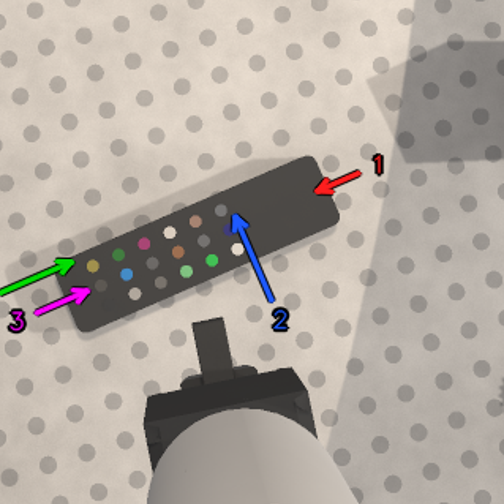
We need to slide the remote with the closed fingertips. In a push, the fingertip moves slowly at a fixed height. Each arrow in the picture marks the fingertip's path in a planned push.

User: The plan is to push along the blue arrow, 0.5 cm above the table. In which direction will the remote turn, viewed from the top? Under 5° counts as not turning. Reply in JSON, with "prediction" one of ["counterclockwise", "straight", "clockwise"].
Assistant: {"prediction": "counterclockwise"}
